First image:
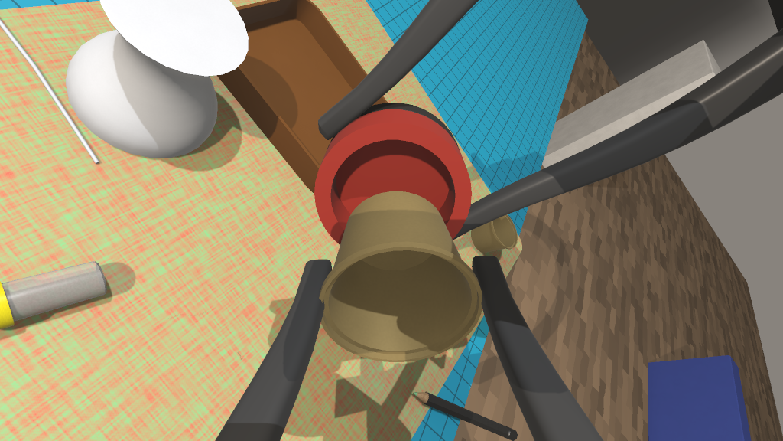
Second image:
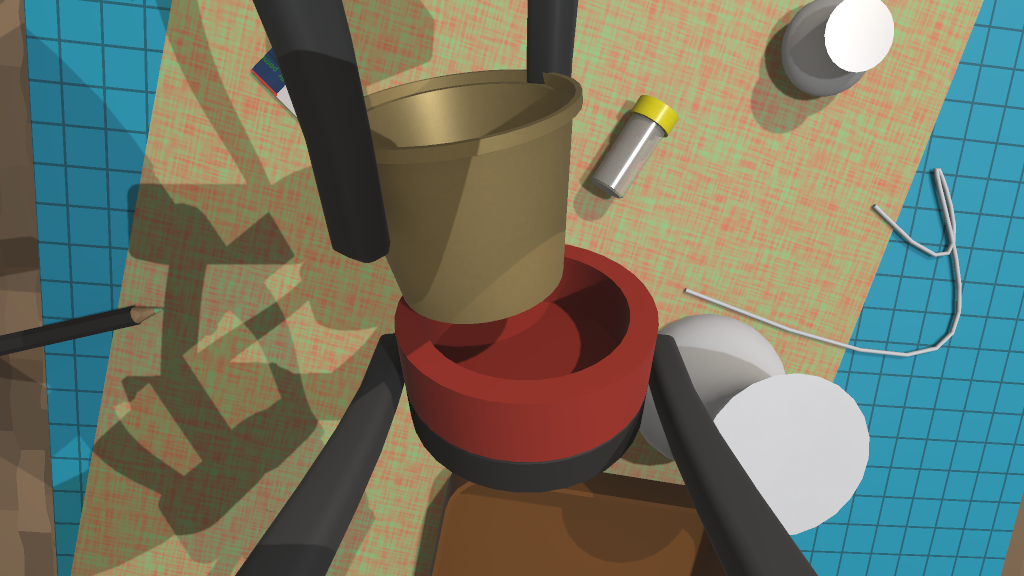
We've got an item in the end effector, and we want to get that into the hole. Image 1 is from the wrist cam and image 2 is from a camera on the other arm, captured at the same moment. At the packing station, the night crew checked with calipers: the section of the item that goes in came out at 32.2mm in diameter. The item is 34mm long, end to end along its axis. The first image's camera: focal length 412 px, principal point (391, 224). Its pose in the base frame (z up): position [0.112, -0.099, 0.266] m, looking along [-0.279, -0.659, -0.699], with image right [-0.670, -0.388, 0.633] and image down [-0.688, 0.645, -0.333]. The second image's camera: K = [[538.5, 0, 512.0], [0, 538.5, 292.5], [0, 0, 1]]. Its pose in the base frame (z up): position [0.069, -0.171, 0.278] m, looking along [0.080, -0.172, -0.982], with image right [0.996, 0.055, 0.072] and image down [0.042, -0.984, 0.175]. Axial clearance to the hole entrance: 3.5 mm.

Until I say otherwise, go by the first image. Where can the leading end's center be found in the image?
(395, 233)
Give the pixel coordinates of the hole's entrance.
(392, 199)
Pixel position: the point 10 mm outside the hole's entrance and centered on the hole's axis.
(392, 214)
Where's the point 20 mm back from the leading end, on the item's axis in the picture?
(398, 275)
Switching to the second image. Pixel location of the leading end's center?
(482, 274)
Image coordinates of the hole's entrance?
(525, 306)
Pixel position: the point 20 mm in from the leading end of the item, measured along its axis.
(465, 180)
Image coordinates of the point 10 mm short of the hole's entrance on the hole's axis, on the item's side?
(525, 263)
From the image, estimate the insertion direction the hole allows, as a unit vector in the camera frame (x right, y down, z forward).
[0.02, 0.81, 0.59]
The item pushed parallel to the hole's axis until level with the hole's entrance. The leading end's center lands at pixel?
(483, 288)
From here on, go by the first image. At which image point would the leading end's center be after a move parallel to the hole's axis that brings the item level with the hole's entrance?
(395, 228)
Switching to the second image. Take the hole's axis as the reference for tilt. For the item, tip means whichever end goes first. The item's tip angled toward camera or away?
toward
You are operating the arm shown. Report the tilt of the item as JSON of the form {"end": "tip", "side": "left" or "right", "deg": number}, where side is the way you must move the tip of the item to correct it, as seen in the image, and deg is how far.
{"end": "tip", "side": "left", "deg": 6}
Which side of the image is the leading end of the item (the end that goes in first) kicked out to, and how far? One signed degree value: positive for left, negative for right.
-6°
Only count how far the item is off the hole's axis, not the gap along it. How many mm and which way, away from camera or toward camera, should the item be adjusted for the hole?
6.5 mm toward the camera.
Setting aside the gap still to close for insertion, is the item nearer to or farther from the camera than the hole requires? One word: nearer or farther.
farther
